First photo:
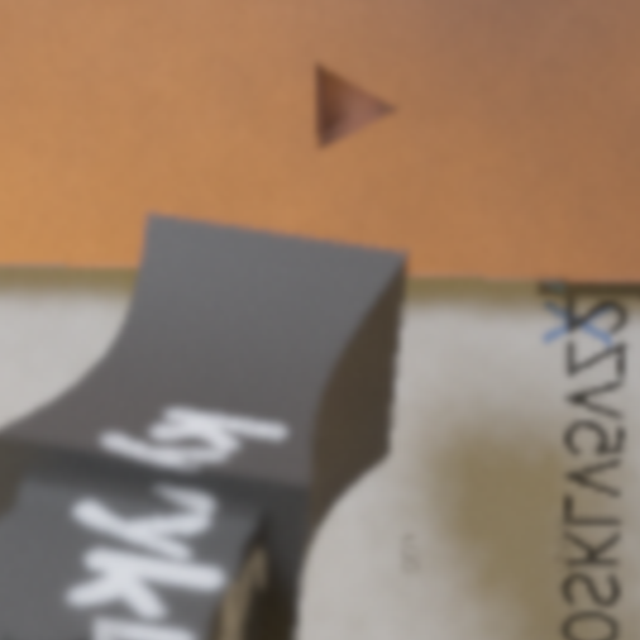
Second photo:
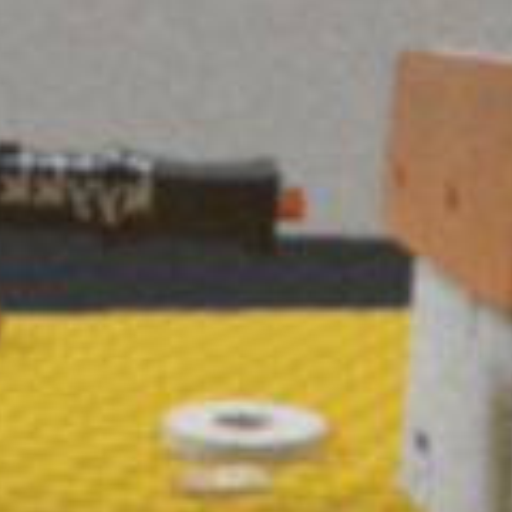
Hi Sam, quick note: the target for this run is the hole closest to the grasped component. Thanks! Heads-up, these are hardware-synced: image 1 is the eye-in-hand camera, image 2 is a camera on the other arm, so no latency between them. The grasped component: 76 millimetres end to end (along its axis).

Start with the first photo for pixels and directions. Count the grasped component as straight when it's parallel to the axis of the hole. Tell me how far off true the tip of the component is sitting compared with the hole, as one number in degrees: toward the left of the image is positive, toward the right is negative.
-4°

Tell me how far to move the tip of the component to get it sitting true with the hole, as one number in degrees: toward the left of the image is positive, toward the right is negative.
4°

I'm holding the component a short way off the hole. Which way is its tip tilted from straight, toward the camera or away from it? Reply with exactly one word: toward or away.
toward

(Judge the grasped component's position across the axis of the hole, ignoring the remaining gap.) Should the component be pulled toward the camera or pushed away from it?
pulled

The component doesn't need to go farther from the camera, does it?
No, it doesn't.

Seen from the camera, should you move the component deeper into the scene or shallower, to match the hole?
Shallower

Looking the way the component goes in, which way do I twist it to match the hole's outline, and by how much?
Counterclockwise, 6°

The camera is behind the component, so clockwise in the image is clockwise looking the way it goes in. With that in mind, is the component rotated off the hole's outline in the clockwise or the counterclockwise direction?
It's rotated off in the clockwise direction.

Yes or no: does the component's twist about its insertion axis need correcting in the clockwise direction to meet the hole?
No
